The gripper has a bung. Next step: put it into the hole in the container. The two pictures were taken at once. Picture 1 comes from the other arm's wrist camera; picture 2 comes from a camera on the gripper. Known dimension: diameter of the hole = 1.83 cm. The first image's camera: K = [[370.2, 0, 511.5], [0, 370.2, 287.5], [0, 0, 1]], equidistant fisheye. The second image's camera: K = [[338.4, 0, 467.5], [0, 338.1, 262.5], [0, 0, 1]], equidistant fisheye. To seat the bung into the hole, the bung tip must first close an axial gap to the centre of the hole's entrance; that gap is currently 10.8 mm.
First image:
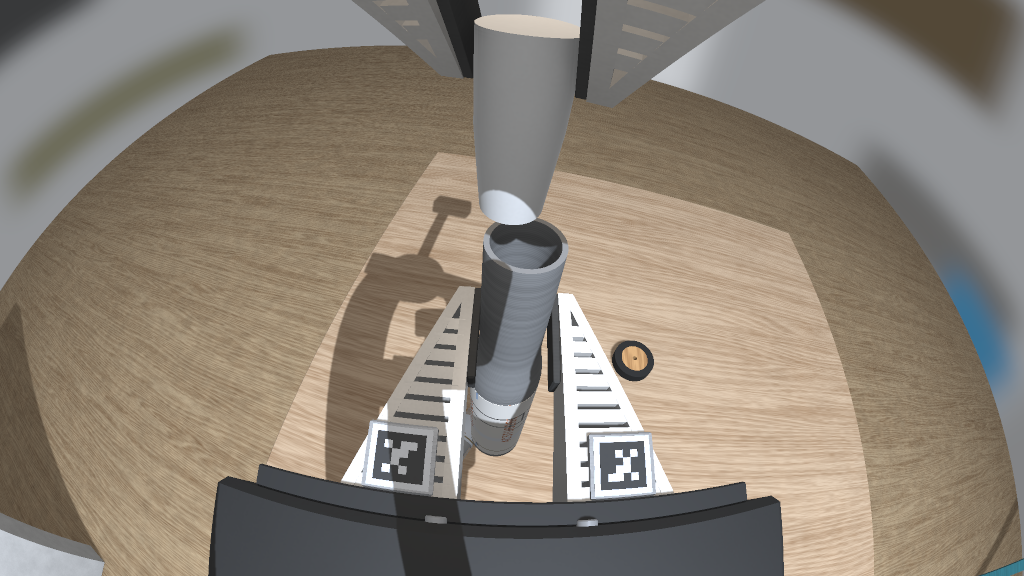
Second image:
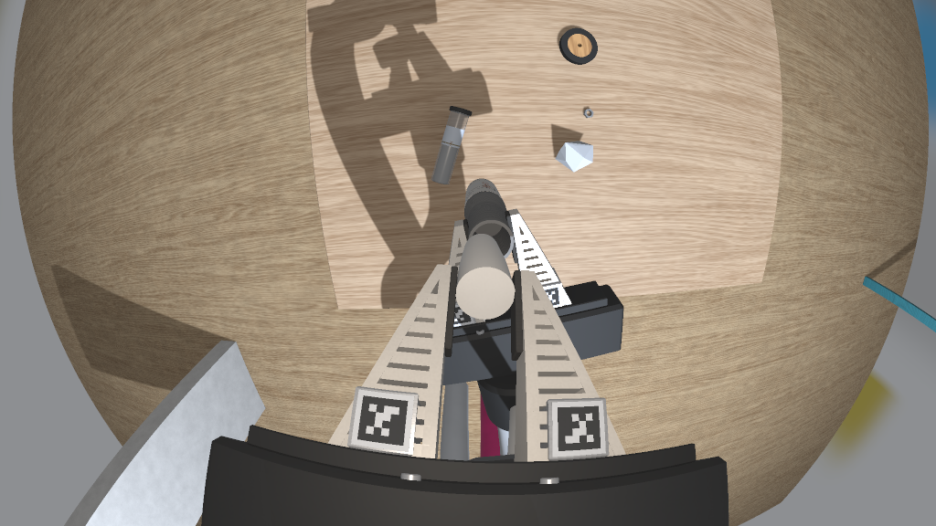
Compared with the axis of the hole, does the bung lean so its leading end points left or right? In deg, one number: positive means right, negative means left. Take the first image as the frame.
0
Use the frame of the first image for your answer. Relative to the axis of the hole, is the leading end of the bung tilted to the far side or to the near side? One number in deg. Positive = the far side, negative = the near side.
3
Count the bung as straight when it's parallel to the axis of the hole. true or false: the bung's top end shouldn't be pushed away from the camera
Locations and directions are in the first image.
false
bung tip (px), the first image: (510, 203)
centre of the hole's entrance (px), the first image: (526, 242)
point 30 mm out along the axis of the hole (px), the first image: (543, 132)
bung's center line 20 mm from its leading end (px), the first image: (519, 126)
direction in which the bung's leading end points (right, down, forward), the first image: [-0.09, 0.61, 0.79]
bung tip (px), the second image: (481, 249)
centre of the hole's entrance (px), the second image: (491, 242)
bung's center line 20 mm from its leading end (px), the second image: (483, 268)
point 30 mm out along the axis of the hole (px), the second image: (495, 265)
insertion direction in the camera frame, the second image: [0.01, -0.35, 0.94]
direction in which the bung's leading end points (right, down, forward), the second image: [0.00, -0.39, 0.92]
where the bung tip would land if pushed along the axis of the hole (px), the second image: (480, 242)
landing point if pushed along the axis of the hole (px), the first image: (507, 238)
